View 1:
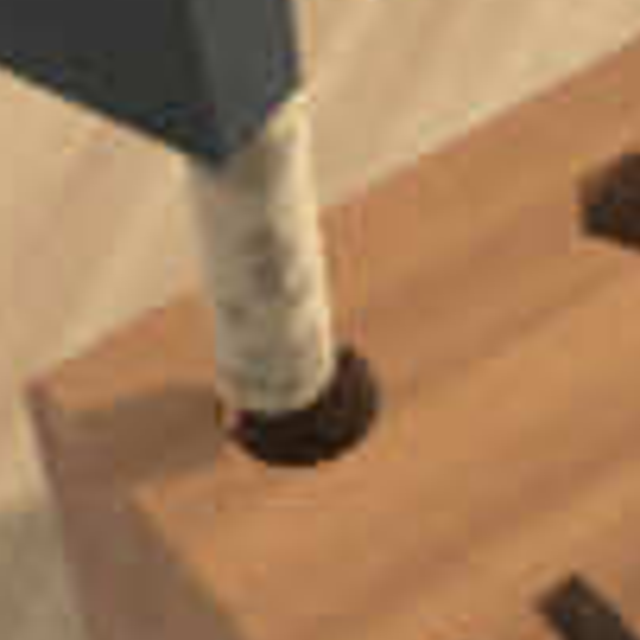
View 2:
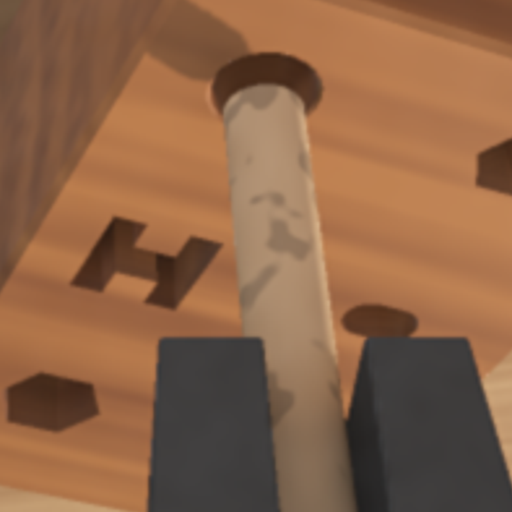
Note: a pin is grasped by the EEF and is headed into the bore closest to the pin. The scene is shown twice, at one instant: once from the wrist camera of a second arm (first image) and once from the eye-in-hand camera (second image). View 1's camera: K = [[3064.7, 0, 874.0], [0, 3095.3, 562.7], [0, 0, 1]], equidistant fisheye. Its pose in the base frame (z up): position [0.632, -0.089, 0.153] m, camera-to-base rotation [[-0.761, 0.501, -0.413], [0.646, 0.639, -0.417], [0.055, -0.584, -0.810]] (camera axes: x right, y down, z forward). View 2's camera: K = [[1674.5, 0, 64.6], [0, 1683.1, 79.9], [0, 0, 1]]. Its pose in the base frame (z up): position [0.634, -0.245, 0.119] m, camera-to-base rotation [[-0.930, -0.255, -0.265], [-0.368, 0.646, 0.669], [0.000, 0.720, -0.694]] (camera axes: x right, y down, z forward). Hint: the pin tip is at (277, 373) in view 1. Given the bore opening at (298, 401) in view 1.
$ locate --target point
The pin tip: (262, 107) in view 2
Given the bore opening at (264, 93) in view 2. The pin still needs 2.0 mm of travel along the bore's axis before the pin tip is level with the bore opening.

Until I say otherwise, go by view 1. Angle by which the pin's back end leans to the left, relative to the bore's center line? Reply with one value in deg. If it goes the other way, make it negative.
0
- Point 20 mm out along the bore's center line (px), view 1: (257, 106)
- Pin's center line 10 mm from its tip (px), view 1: (257, 231)
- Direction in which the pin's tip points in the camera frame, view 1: [-0.06, 0.58, 0.81]
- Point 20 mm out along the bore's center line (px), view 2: (291, 331)
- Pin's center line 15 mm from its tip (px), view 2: (282, 285)
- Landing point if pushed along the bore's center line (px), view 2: (260, 85)
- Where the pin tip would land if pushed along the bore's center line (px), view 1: (281, 400)
